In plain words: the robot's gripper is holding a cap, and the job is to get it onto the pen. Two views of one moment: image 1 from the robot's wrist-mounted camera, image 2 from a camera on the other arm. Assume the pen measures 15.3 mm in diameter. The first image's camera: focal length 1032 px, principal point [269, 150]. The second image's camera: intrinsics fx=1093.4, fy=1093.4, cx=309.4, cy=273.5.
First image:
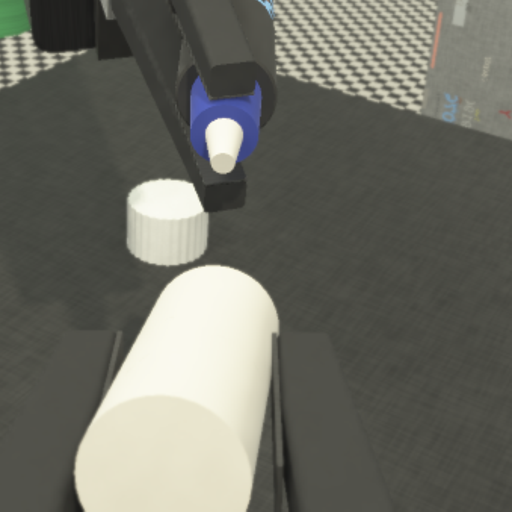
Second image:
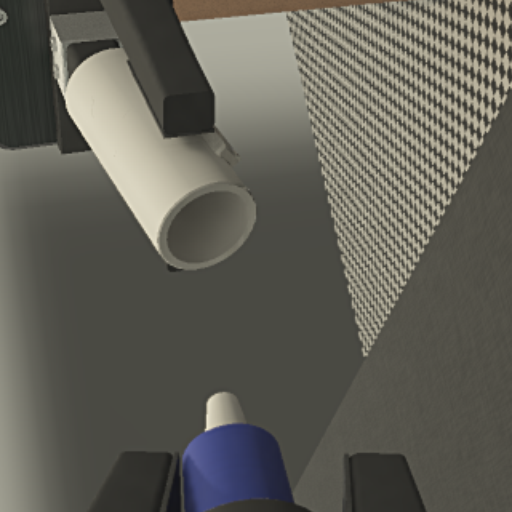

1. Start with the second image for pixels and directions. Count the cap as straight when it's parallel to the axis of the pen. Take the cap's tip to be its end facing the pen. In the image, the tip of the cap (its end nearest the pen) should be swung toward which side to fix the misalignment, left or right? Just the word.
left
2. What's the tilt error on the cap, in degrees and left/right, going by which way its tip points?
18.3° right
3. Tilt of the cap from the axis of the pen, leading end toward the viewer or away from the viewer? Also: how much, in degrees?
8.2° away
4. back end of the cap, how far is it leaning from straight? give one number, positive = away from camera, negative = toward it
-8.2°
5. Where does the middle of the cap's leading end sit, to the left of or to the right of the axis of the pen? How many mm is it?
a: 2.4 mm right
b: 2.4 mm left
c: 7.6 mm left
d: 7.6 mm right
a
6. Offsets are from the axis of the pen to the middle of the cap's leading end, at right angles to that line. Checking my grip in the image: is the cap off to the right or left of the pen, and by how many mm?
Right, 2.4 mm
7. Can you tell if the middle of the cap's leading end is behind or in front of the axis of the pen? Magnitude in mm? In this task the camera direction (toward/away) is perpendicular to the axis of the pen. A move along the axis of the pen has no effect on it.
0.4 mm behind
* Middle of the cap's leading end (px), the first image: [215, 326]
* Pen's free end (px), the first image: [222, 163]
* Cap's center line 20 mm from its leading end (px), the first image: [197, 378]
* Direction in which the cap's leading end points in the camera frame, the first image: [0.07, -0.19, 0.98]
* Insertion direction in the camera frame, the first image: [-0.01, -0.50, 0.86]
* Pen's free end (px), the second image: [222, 403]
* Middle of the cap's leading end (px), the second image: [208, 227]
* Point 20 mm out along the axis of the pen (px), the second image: [209, 317]
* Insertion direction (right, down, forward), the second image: [0.17, 0.61, -0.78]
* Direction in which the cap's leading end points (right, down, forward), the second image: [0.48, 0.62, -0.62]
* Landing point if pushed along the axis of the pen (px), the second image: [239, 402]
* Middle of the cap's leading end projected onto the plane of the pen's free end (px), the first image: [223, 174]
